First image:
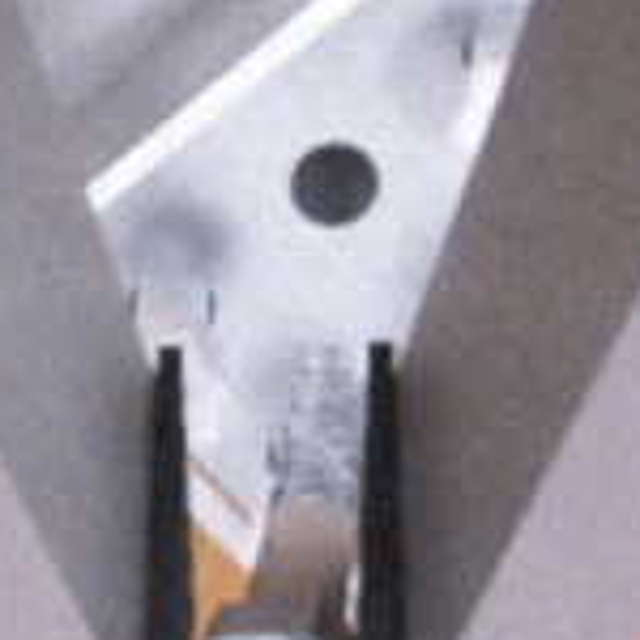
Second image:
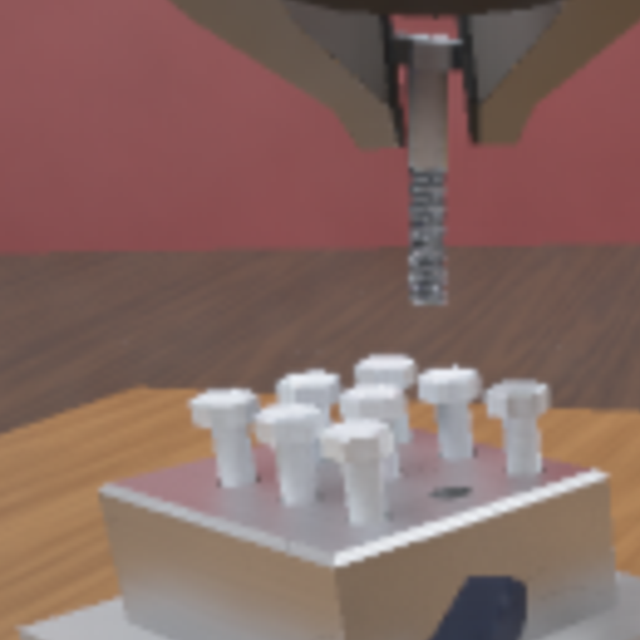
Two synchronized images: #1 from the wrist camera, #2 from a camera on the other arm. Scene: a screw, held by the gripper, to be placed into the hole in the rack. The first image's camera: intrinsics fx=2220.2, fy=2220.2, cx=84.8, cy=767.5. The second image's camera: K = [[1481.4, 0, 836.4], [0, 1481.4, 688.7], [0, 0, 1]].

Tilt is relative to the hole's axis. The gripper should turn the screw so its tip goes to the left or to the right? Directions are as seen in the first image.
So the tip goes to the left.
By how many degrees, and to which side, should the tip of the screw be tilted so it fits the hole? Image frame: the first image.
7° to the left
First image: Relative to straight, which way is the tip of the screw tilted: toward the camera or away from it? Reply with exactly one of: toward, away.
away
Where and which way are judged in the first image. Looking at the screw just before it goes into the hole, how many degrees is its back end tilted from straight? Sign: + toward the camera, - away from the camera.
+2°
